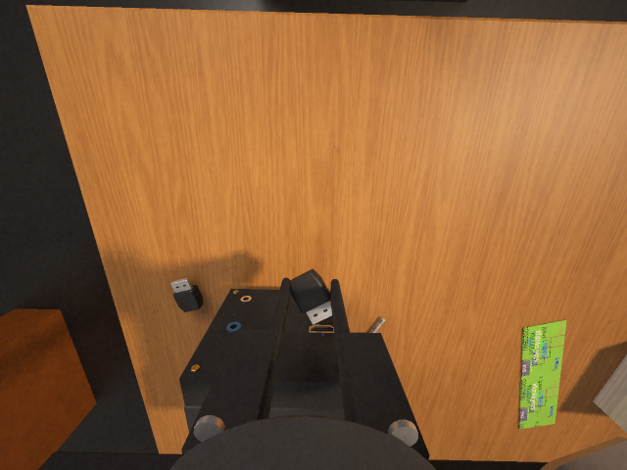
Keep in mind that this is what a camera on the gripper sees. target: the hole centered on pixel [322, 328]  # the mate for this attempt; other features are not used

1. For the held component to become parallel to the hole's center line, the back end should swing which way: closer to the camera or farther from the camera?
closer

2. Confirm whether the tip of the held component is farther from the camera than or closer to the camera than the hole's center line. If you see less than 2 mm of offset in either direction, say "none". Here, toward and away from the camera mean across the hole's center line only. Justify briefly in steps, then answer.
Tip at [324, 317], hole at [322, 328]
Gap along the axis ≈ 17.9 mm
Pushed straight in, it lands at [322, 342]
Its miss has a component of 14.1 px closer to the camera
Scale that way ≈ 1.19 px/mm
Offset = 14.1 / 1.19 = 11.8 mm
=> closer

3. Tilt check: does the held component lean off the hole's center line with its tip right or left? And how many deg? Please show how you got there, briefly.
Tip at [324, 317]
20 mm back along its center line: [307, 287]
If it were straight, that would be at [325, 286]
The difference has a component of 18.7 px left
At about 1.84 px/mm, that's 18.7 / 1.84 = 10.2 mm
Its back end leans asin(10.2 / 20) = 31° that way, so its tip points right
=> right, 31°
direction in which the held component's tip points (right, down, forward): [0.47, 0.88, 0.08]
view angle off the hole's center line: 49°
